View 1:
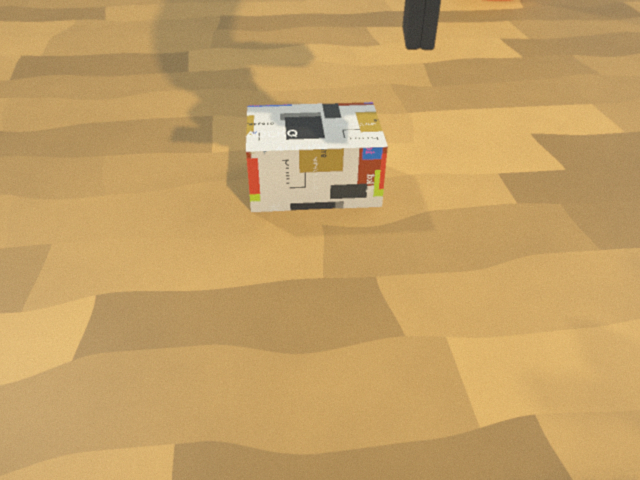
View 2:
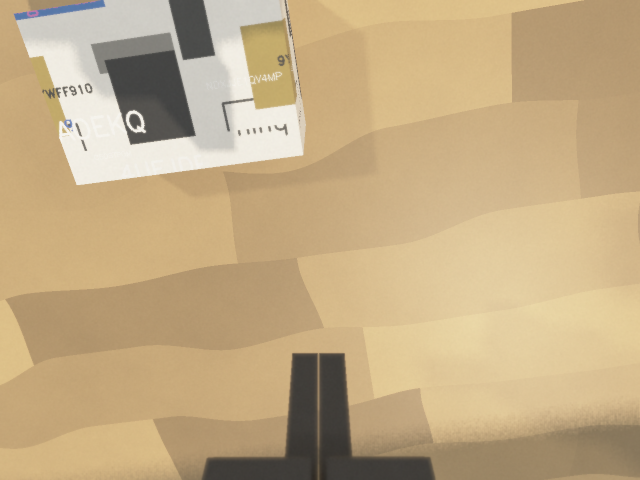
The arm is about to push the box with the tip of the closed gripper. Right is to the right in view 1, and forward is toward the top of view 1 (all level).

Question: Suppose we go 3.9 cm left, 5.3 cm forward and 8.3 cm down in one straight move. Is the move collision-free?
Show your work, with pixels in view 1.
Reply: Path of the gripper's tip: (417, 39) to (316, 153)
Height above the table: 10.3 cm to 2.0 cm
After 8.5 cm, a finger hits the box at (338, 146).
Answer: No.
